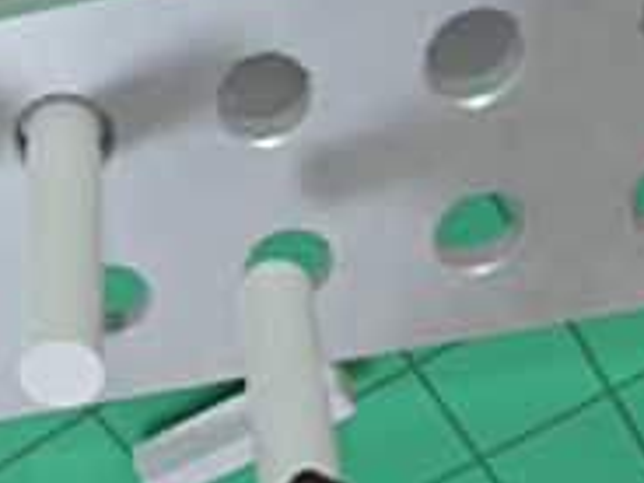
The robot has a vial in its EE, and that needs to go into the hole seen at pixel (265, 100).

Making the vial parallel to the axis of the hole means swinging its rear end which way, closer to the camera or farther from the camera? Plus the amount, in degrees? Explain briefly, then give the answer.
If it were straight, the vial would be seen about 38° from end-on
It's seen about 39° from end-on
Its rear end leans 39 - 38 = 1° farther from the camera, so its tip points closer to the camera
Final answer: 1° closer
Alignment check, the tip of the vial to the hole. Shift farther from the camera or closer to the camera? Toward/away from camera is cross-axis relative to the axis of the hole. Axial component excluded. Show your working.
Tip at [274, 287], hole at [265, 100]
Gap along the axis ≈ 16.1 mm
Pushed straight in, it lands at [262, 199]
Its miss has a component of 97.7 px farther from the camera
Scale that way ≈ 7.97 px/mm
Offset = 97.7 / 7.97 = 12.3 mm
Final answer: Closer
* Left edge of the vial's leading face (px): [240, 293]
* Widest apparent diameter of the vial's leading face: 68 px
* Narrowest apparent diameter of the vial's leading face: 53 px
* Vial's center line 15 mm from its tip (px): [286, 382]
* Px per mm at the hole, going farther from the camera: 8.5
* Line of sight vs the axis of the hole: 31°
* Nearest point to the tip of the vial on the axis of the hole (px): [277, 187]
